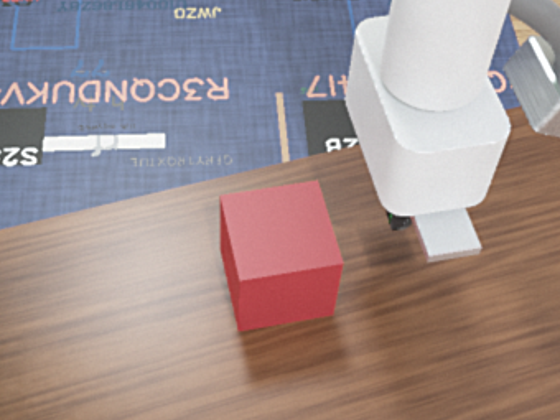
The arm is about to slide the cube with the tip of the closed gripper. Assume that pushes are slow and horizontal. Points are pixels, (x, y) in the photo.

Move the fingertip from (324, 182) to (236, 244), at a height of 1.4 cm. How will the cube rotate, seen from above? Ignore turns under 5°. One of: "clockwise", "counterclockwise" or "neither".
counterclockwise
